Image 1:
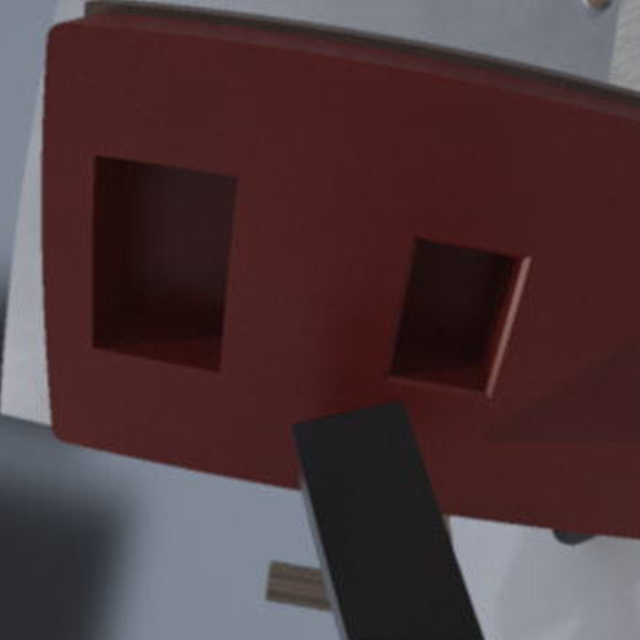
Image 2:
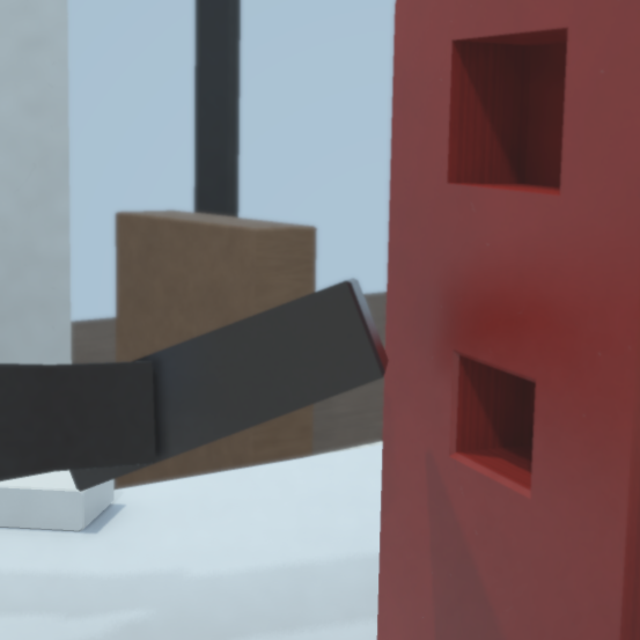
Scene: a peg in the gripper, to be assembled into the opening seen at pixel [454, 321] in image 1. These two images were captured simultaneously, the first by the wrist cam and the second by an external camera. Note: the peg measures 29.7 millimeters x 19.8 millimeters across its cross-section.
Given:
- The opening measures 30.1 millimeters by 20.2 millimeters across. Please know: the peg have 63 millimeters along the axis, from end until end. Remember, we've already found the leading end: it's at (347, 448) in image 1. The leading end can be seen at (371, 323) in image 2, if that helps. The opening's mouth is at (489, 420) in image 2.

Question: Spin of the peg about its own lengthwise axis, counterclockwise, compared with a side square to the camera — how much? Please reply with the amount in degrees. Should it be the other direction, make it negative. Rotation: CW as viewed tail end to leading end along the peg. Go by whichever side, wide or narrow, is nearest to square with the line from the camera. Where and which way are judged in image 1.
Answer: -6.8
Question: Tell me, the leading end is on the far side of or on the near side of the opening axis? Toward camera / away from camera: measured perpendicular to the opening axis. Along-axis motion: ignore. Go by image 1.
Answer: far side
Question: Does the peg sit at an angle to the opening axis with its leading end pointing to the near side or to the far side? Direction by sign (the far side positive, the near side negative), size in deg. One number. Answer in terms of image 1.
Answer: -26.6
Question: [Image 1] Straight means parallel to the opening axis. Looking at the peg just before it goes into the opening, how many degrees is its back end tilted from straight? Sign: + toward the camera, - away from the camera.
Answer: -26.6°
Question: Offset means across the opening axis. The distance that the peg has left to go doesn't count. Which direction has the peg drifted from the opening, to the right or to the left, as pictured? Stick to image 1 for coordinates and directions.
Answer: It has drifted to the left.
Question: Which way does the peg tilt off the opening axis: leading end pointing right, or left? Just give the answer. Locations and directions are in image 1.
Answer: left
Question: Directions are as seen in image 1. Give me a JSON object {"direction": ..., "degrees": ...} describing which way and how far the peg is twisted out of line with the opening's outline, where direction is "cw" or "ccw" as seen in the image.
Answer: {"direction": "ccw", "degrees": 10.9}
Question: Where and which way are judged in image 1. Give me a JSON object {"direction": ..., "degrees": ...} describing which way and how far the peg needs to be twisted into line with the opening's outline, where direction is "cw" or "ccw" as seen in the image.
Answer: {"direction": "cw", "degrees": 10.9}
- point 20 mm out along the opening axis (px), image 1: (458, 375)
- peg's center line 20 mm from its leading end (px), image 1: (375, 545)
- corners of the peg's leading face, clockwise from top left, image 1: (295, 422), (397, 400), (390, 469), (304, 489)
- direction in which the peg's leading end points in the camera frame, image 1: [-0.28, -0.79, 0.55]
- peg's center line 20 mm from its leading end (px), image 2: (278, 358)
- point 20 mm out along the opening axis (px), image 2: (395, 428)
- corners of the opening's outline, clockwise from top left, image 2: (454, 355), (532, 383), (527, 492), (451, 452)
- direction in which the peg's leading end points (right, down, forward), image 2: [0.94, -0.35, -0.02]
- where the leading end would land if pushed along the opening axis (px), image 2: (438, 320)
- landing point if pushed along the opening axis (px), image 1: (353, 403)
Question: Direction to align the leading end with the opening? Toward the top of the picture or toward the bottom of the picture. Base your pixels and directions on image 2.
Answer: down
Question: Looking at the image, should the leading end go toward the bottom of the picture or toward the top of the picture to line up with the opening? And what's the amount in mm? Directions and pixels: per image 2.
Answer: down, 20 mm
